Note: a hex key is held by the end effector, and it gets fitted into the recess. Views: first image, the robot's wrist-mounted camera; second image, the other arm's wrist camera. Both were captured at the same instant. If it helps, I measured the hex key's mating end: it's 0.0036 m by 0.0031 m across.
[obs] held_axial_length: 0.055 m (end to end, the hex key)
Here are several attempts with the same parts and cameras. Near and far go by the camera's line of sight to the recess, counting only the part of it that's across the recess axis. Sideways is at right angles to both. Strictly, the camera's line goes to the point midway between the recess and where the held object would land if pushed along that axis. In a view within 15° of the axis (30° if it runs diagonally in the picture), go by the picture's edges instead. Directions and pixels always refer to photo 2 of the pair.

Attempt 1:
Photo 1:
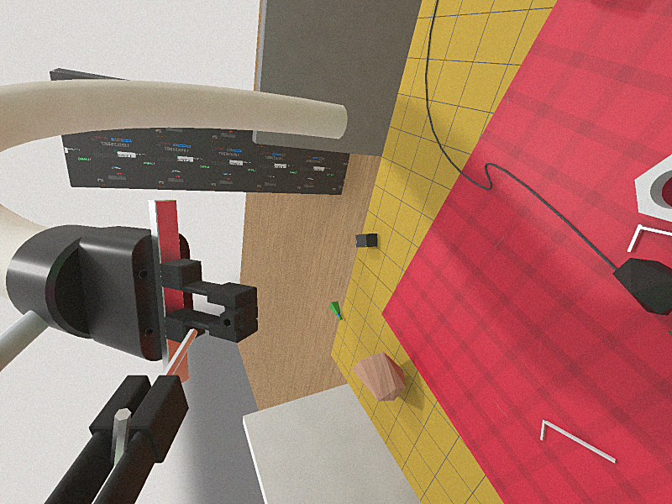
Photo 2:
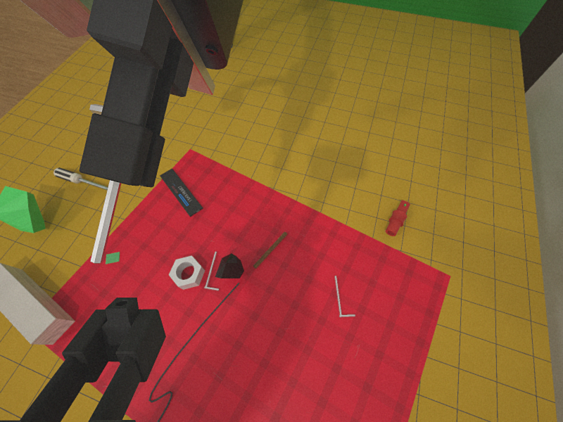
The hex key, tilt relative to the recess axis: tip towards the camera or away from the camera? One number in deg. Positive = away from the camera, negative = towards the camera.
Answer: -1
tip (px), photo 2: (96, 262)
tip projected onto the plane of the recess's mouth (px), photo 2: (105, 309)

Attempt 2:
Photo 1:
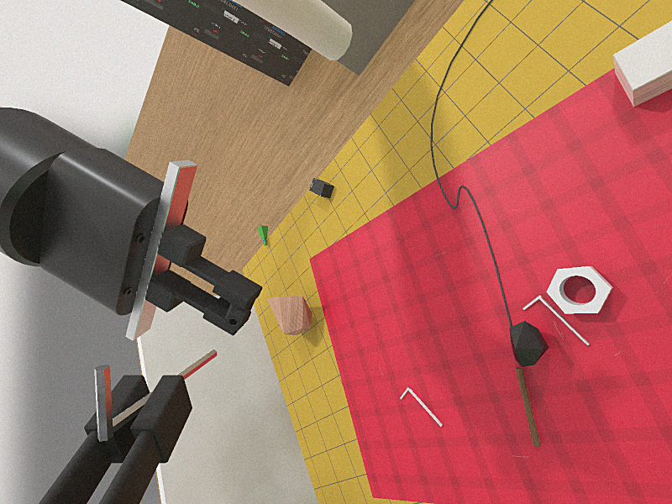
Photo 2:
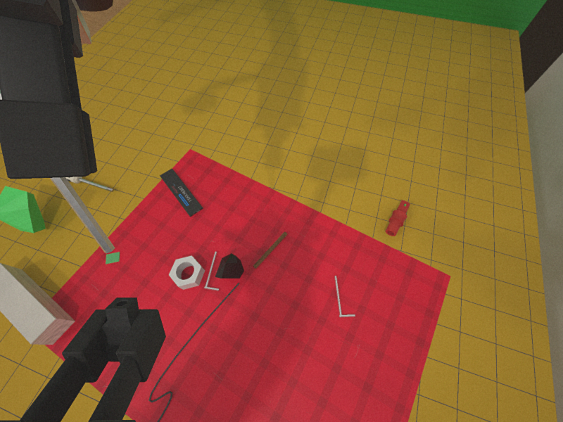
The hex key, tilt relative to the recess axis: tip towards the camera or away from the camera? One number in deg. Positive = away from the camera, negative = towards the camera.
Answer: 7
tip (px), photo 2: (110, 250)
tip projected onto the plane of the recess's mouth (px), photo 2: (119, 304)

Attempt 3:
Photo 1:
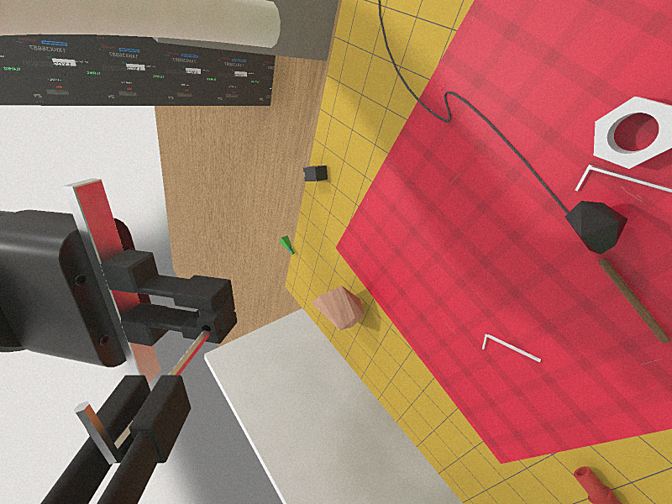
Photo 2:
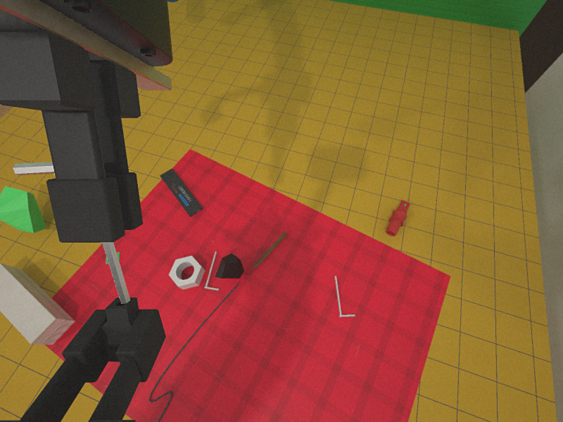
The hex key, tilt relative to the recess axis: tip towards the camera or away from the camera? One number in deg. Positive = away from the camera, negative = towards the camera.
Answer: 6
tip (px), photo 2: (125, 301)
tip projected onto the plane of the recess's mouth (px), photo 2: (125, 302)

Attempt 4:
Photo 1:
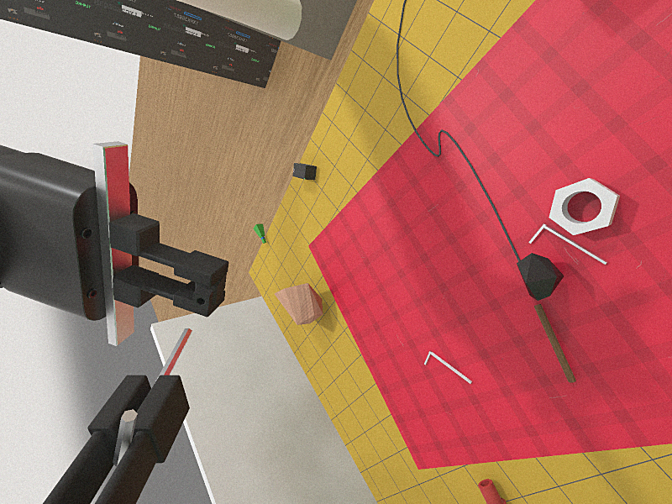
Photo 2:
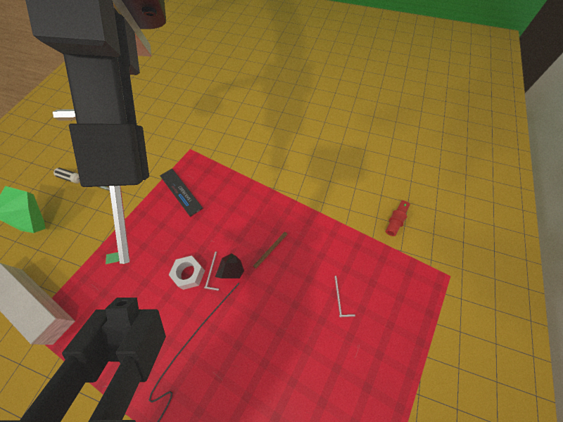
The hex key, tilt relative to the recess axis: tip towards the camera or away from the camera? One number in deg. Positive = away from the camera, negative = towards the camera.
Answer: -2
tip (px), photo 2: (125, 262)
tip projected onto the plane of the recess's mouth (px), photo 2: (131, 301)

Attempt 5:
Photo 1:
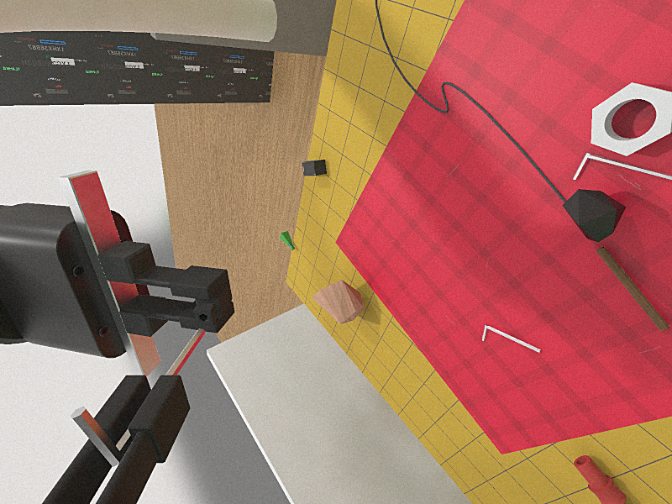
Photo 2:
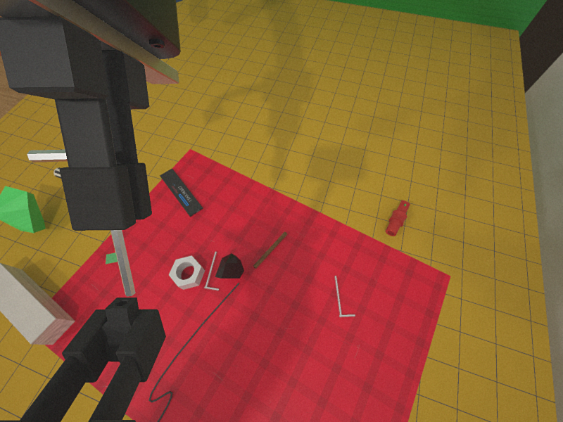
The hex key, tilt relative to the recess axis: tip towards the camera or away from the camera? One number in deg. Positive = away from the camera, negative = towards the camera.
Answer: 4
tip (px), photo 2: (130, 294)
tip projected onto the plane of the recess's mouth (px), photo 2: (131, 302)
